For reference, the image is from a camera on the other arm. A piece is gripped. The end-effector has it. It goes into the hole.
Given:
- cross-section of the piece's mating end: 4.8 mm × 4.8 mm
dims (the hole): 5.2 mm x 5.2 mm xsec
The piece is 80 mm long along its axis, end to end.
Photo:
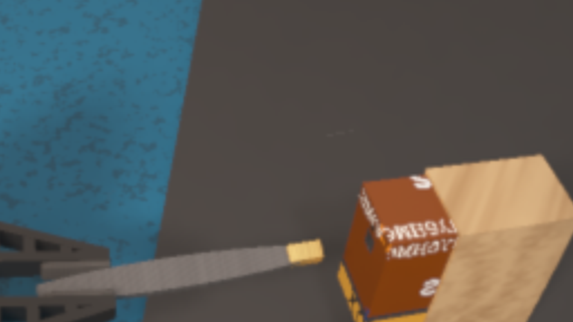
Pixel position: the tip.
(320, 251)
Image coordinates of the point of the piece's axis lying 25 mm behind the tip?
(233, 265)
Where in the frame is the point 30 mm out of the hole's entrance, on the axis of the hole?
(266, 254)
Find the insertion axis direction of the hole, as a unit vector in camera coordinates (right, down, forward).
[0.99, -0.10, 0.13]
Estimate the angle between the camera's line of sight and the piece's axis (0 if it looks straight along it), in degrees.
77
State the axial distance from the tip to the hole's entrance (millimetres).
12.6
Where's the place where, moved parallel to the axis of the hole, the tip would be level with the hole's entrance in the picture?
(361, 245)
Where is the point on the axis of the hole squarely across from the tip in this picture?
(326, 246)
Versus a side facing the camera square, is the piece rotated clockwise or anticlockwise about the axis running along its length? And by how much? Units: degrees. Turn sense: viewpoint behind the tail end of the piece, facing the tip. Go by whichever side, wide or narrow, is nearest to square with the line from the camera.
Unclear from this view: probably between 35 degrees clockwise and 26 degrees anticlockwise. I'd look again from closer, or from another side.
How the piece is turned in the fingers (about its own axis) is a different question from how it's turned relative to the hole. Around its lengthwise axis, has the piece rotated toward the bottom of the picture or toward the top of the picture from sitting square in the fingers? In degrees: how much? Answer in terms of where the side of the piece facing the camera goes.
Can't tell exactly from this view: probably between 6 degrees down and 67 degrees down. I'd look again from closer, or from another side.
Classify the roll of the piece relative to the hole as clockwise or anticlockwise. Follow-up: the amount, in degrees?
Can't tell exactly from this view: probably between 43 degrees clockwise and 18 degrees anticlockwise. A closer look or another angle would help.
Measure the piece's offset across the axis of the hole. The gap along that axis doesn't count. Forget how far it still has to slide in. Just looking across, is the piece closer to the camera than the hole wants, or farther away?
farther away
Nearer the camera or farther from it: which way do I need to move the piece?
Nearer the camera.
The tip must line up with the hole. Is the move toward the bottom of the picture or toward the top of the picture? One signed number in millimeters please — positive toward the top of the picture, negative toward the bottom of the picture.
0.9
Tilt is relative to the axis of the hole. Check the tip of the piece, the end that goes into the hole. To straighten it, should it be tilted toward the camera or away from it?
Away from it
